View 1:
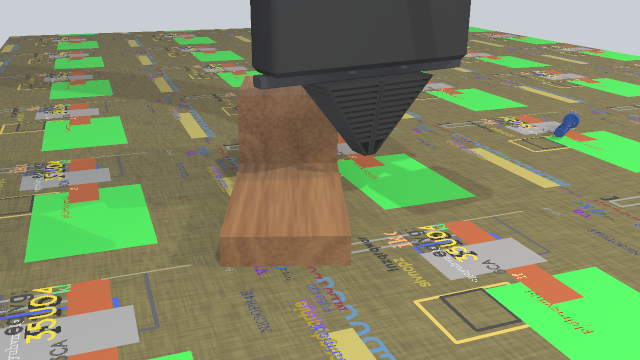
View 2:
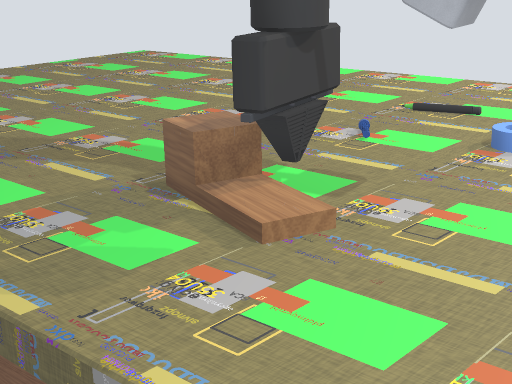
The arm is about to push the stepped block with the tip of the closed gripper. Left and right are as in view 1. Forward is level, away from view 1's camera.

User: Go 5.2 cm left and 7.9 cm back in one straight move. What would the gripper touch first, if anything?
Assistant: Nothing
